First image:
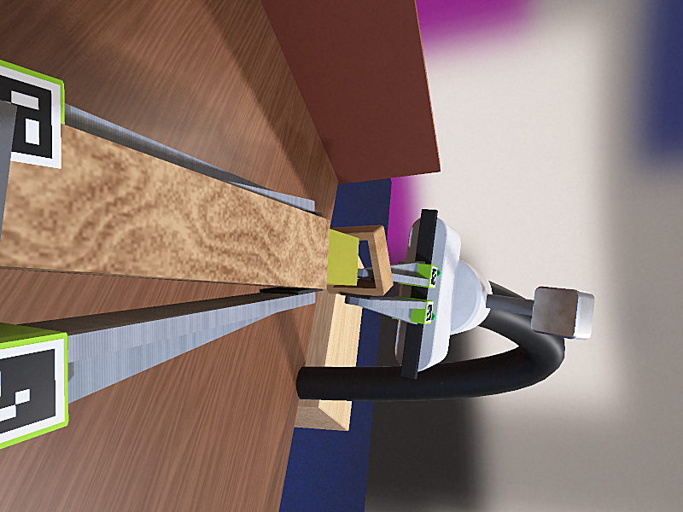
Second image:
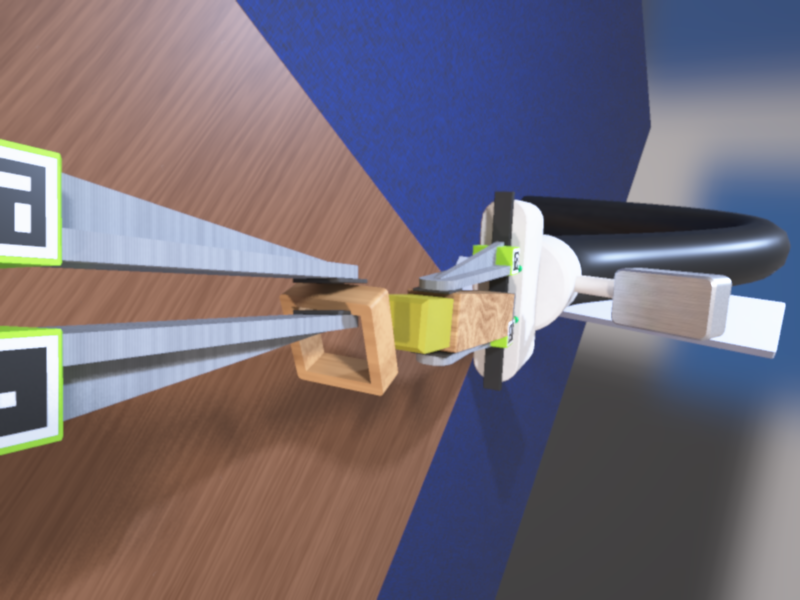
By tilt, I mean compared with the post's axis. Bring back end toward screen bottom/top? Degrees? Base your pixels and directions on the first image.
Toward screen bottom, 26°
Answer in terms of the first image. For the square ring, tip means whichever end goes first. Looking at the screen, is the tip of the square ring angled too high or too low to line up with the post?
Too low
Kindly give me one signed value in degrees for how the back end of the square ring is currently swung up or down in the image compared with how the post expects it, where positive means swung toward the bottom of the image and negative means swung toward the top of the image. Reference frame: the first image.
-26°
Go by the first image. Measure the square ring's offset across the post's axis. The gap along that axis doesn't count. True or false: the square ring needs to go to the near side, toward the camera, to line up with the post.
True
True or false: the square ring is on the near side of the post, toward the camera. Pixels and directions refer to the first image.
False
